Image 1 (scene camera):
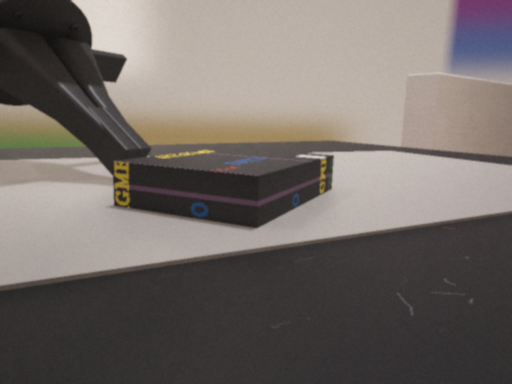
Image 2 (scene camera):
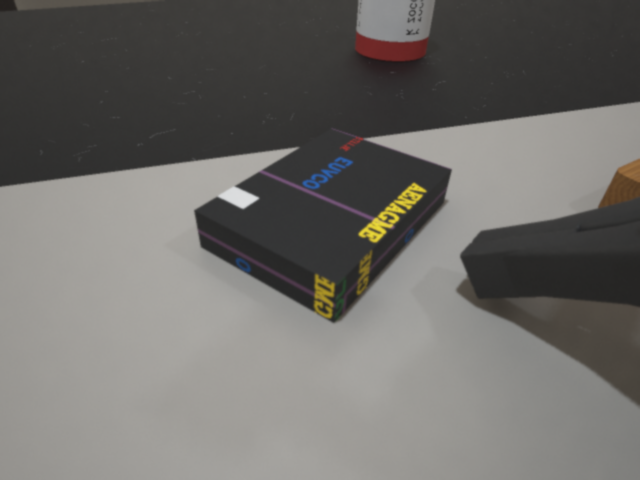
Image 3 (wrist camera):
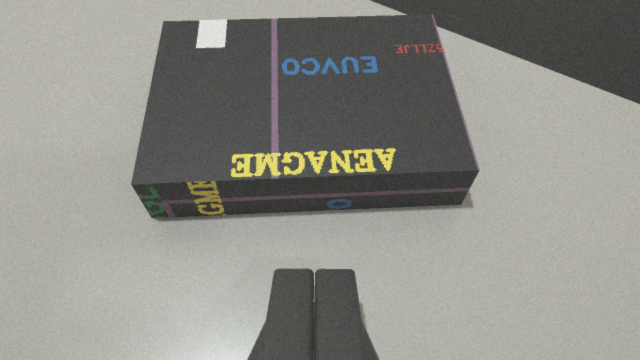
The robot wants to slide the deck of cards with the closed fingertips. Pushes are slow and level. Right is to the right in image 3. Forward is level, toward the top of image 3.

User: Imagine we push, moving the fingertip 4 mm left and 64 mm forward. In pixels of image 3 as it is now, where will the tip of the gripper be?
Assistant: (302, 99)

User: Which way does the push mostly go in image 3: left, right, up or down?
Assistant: up

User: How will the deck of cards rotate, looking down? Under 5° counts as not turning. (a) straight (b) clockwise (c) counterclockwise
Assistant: a
